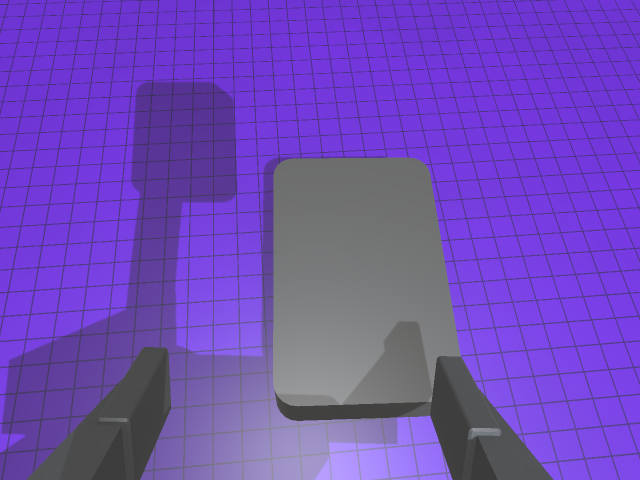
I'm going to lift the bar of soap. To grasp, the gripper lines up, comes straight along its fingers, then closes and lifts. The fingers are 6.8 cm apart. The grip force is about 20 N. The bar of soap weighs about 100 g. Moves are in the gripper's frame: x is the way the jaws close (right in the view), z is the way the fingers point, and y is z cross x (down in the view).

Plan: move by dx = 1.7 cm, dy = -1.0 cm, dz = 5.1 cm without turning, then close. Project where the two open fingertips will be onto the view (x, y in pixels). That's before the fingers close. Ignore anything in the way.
[256, 275] and [452, 281]

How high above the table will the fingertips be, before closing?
1.5 cm

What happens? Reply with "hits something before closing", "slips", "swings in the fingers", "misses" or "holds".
holds

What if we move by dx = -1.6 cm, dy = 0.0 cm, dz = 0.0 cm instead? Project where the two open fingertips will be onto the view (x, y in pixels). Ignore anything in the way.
[109, 377] and [373, 384]

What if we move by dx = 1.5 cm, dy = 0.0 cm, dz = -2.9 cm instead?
[205, 458] and [533, 466]

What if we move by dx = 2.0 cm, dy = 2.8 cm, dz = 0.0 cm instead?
[249, 469] and [495, 476]

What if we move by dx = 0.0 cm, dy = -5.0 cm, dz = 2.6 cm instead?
[187, 167] and [431, 176]
